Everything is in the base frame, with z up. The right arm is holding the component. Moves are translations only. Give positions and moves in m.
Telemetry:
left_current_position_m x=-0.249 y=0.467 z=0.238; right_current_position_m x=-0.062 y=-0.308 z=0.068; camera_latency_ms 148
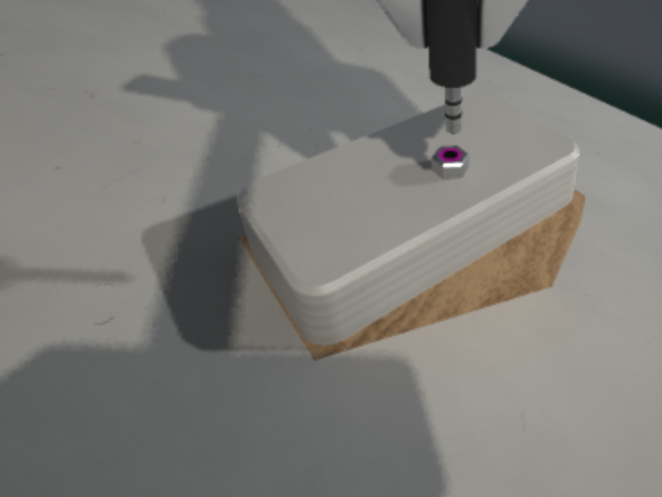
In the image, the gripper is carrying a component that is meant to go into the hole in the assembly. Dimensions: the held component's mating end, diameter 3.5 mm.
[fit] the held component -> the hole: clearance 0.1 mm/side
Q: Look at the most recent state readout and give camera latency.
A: 148 ms

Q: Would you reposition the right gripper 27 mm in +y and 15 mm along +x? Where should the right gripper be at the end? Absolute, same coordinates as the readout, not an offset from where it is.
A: x=-0.047 y=-0.281 z=0.068
